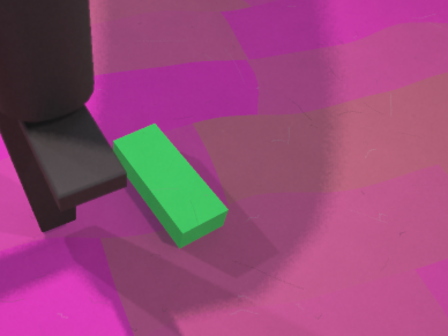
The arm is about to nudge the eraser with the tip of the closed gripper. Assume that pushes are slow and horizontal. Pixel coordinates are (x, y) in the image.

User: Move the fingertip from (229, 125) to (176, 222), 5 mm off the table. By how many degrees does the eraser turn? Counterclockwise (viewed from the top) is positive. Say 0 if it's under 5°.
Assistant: -36
